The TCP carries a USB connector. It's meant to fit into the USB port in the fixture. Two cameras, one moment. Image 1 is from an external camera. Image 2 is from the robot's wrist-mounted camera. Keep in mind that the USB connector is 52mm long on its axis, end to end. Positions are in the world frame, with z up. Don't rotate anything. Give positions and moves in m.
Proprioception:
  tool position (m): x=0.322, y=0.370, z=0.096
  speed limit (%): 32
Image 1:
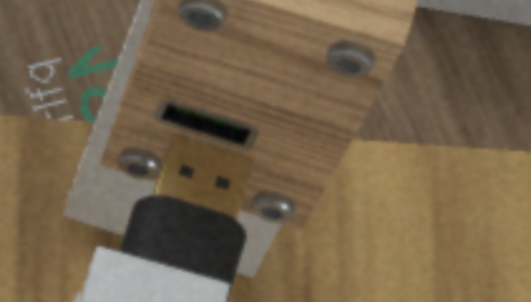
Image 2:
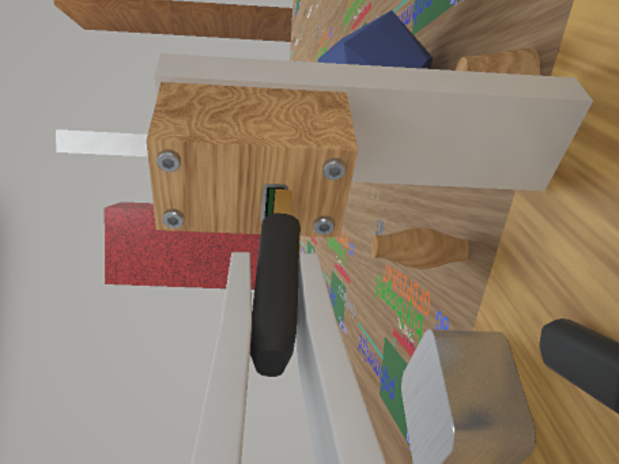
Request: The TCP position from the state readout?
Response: x=0.322, y=0.370, z=0.096
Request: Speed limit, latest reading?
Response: 32%
